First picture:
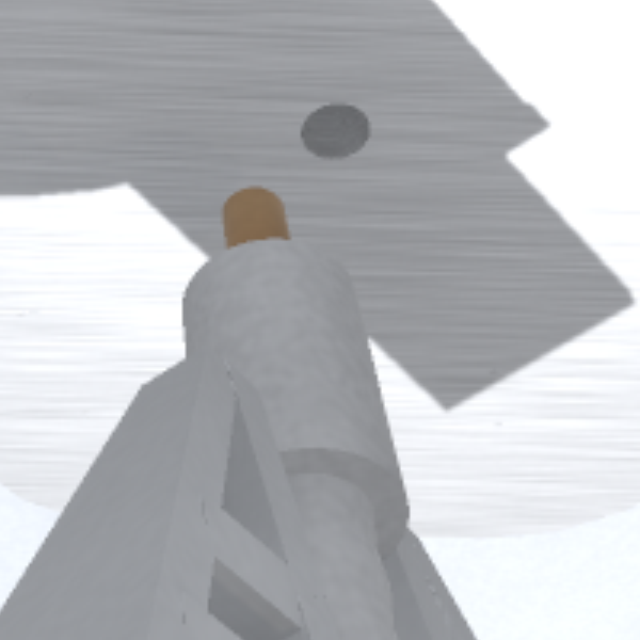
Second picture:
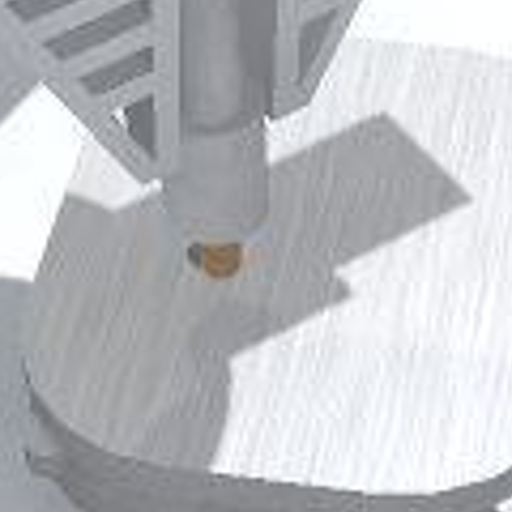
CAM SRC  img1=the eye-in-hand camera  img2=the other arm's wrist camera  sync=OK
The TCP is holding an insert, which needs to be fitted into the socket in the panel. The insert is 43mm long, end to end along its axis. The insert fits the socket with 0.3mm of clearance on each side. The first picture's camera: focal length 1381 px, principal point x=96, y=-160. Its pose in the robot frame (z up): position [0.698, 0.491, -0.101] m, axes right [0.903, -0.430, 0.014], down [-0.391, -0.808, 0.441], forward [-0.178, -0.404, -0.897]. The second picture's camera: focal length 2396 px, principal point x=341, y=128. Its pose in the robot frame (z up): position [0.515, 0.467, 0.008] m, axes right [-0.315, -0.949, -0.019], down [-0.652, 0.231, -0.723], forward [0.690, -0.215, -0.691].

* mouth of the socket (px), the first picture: x=335, y=131
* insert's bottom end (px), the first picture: x=252, y=210
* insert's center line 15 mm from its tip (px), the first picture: x=283, y=389
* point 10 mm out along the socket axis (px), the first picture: x=362, y=231
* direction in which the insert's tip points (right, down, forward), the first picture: [-0.01, -0.44, 0.90]
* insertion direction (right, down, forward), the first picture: [-0.01, -0.44, 0.90]
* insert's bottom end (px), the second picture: x=221, y=264
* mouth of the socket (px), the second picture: x=209, y=253
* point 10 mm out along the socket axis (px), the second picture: x=204, y=187
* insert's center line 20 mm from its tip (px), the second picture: x=210, y=125
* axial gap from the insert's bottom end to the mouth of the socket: 5.1 mm
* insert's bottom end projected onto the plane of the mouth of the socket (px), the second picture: x=224, y=297
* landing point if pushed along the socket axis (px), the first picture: x=244, y=161
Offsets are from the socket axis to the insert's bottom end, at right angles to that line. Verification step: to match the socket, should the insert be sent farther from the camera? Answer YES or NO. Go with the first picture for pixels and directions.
NO
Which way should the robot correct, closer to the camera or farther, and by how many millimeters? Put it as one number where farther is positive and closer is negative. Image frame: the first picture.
-1.0 mm
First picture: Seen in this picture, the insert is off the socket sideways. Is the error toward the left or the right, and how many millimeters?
Toward the left, 6.7 mm
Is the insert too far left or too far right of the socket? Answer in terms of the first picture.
left
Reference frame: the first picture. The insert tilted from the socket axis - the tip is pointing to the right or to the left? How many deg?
0.0°
